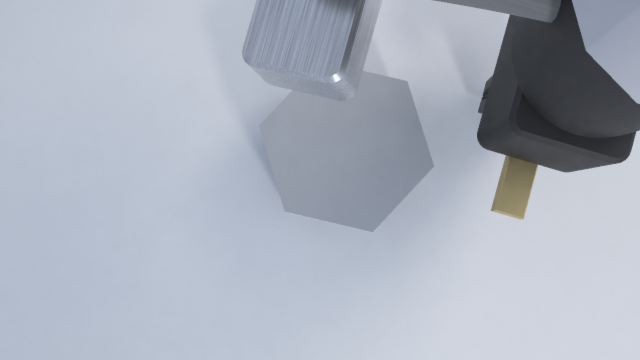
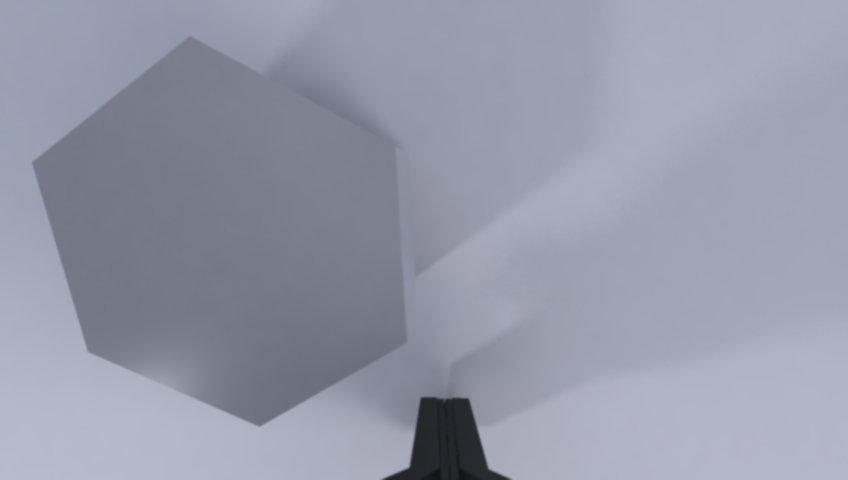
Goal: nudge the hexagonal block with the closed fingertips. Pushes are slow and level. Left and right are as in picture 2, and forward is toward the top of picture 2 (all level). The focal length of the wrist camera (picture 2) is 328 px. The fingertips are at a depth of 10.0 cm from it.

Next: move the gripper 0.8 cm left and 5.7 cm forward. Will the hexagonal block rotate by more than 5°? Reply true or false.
true

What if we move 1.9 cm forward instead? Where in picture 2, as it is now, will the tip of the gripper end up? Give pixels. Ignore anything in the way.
(444, 370)

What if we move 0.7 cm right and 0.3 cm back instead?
(465, 434)
